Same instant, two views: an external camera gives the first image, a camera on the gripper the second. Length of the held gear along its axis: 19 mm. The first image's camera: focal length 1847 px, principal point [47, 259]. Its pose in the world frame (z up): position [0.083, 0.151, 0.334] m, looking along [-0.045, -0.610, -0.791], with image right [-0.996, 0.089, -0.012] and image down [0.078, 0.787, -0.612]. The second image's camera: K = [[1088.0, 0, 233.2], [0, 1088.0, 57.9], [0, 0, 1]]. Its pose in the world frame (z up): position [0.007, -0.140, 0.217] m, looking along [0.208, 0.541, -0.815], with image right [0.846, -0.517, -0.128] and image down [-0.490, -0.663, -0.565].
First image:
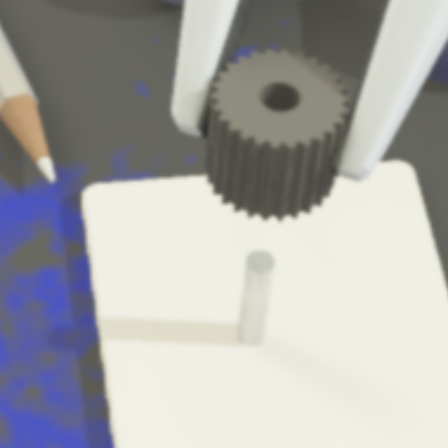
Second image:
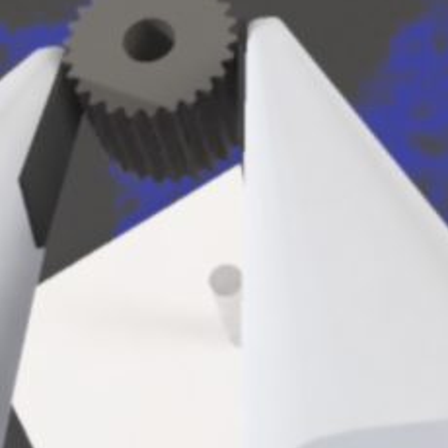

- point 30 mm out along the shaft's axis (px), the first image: [273, 161]
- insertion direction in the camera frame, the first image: [0.01, 0.61, 0.79]
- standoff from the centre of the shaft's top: 38.2 mm
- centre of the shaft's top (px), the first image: [260, 261]
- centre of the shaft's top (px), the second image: [225, 279]
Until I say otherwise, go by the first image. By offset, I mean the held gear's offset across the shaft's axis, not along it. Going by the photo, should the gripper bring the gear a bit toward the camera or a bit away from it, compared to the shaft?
A bit away from the camera, 9.9 mm.
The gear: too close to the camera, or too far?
Too close
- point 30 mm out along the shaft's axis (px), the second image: [198, 197]
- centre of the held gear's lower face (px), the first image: [270, 172]
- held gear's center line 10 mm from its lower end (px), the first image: [275, 133]
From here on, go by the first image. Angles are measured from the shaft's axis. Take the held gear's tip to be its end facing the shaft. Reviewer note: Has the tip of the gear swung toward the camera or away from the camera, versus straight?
The tip has swung 2° toward the camera.
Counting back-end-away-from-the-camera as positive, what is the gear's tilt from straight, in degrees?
2 degrees
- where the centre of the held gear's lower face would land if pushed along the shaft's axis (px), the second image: [211, 228]
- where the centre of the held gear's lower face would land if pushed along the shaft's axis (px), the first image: [253, 301]
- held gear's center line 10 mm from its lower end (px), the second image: [161, 76]
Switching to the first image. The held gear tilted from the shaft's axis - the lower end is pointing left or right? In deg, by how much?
0°
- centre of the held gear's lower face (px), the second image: [173, 112]
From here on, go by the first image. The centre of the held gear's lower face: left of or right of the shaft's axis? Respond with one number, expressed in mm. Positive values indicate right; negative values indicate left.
-0.3
